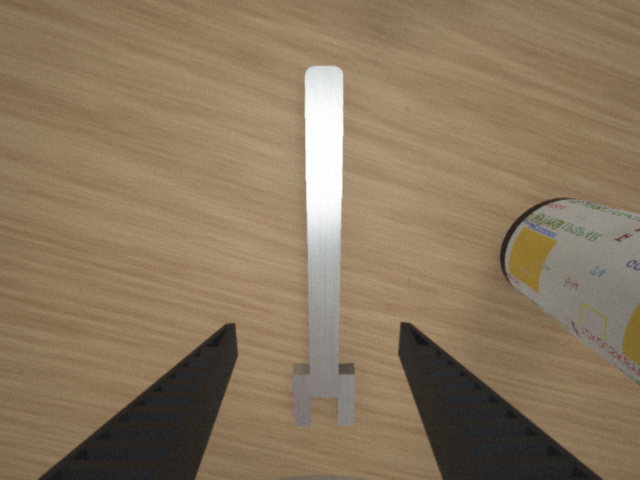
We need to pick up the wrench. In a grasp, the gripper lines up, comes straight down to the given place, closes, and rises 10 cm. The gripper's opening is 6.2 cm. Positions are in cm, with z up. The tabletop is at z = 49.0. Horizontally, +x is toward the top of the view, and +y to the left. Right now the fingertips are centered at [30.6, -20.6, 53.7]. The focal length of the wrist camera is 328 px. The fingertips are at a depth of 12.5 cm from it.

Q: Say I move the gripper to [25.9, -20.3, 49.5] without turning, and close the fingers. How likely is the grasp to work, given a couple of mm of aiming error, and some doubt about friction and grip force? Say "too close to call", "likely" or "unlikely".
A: likely

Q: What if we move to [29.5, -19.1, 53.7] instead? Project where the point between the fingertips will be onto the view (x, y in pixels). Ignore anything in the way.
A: [280, 363]

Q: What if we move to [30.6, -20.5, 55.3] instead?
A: [315, 366]

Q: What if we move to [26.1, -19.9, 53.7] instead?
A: [303, 430]

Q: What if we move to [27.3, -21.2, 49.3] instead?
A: [330, 343]

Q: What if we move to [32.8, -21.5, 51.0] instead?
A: [339, 260]

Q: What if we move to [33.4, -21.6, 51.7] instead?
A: [343, 252]

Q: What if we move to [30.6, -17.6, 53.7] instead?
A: [240, 339]
